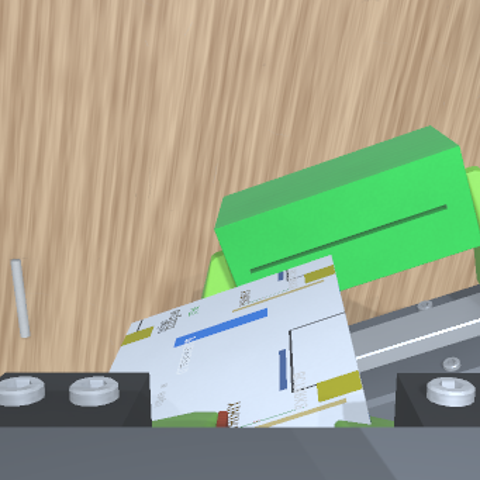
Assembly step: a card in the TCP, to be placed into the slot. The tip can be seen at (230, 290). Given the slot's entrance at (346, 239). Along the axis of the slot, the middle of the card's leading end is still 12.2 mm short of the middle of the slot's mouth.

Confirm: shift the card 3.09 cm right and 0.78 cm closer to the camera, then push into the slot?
Yes. It's already straight, so go ahead.

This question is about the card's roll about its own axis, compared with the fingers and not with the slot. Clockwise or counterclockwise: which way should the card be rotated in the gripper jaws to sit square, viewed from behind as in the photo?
Clockwise

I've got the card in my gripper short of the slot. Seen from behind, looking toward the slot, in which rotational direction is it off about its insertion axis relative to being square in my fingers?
Counter-clockwise

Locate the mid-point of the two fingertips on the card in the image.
(273, 422)

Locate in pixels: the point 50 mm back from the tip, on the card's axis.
(214, 386)

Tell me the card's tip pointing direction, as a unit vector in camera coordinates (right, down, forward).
[-0.02, -0.41, 0.91]

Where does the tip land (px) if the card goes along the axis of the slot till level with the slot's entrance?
(232, 274)

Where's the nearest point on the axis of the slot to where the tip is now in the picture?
(351, 253)
